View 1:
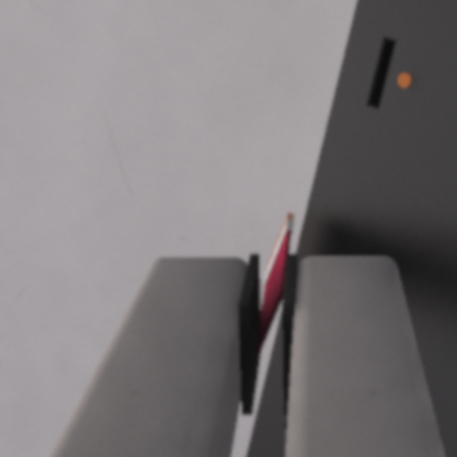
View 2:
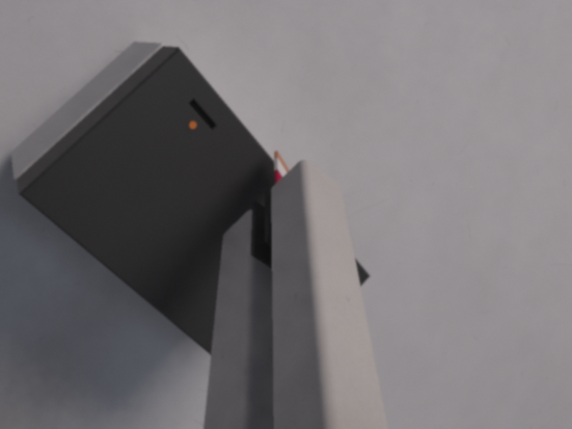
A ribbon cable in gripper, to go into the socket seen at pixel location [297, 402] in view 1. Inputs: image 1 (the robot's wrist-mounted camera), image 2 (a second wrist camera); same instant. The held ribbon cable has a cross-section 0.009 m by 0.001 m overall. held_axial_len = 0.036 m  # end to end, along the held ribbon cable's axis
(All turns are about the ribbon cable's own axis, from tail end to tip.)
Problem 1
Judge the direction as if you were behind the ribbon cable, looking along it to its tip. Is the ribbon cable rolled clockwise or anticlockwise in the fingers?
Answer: Clockwise
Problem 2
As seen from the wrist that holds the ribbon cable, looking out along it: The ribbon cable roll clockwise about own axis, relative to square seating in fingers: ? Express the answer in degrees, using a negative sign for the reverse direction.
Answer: +22
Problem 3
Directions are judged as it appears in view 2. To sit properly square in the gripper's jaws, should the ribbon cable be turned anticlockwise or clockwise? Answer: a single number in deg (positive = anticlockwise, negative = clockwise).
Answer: +22
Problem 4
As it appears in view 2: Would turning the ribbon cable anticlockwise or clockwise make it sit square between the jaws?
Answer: Anticlockwise
